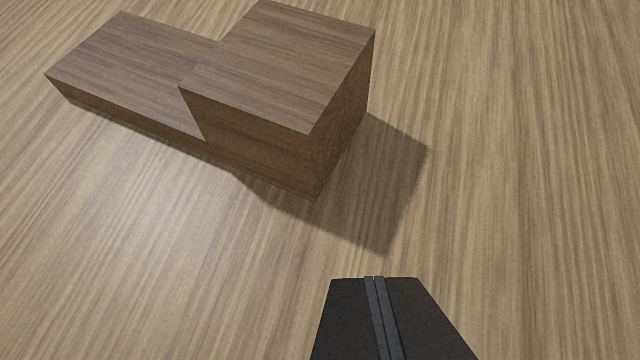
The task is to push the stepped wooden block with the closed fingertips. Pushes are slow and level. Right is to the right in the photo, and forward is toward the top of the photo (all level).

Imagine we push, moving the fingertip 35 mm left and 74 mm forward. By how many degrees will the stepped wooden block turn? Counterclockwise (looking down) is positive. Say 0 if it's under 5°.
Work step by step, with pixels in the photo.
The push goes from [373, 288] to [256, 77].
In the photo, it goes mostly up.
The center of mass is at [235, 90]. Projected to the push's height, it's at [220, 45].
The push's line passes right of the center of mass.
Pushing up, right of the center of mass, turns it counterclockwise.
Answer: 14
